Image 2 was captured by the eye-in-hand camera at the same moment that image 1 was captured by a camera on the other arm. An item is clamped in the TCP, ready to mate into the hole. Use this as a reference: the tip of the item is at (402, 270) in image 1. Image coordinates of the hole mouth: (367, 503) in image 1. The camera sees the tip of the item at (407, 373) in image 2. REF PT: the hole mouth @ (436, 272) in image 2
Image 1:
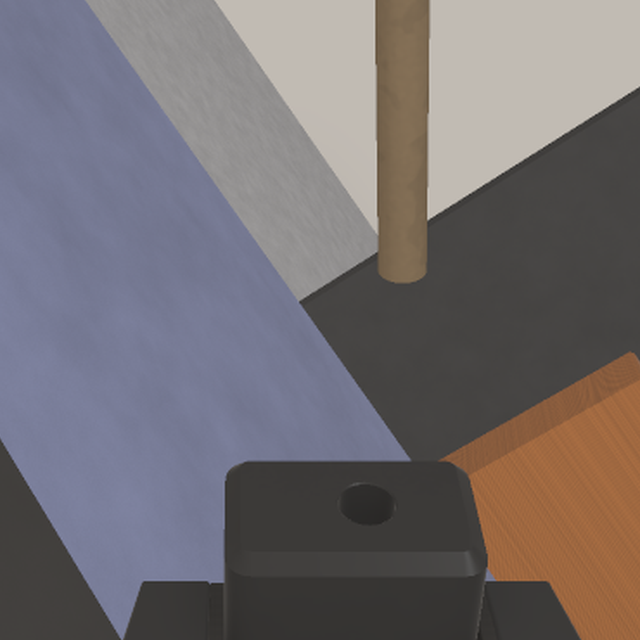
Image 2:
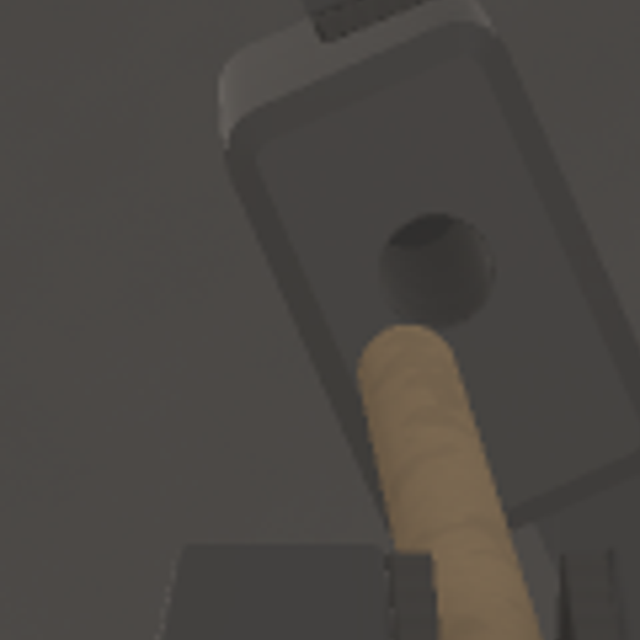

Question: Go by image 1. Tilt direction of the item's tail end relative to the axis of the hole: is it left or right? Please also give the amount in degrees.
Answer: 4° left
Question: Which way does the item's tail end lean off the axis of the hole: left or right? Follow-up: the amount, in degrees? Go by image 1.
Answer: 4° left
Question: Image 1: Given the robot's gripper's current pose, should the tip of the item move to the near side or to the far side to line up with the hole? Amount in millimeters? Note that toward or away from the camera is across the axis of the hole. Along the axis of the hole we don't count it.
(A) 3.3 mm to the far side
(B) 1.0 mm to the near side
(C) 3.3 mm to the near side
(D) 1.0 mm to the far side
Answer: C
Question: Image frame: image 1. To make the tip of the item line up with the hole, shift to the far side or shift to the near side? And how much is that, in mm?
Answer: 3.3 mm to the near side
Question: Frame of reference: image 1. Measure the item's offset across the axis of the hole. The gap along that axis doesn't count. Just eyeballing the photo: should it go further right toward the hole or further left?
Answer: It should go further left.
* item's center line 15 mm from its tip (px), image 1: (402, 141)
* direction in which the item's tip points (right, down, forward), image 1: [0.06, 0.87, 0.48]
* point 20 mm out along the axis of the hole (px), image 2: (462, 347)
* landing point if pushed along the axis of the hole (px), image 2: (375, 257)
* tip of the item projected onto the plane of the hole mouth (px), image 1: (384, 485)
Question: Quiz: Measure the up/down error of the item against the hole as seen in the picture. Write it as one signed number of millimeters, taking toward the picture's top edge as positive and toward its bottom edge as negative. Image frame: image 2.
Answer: +0.9 mm
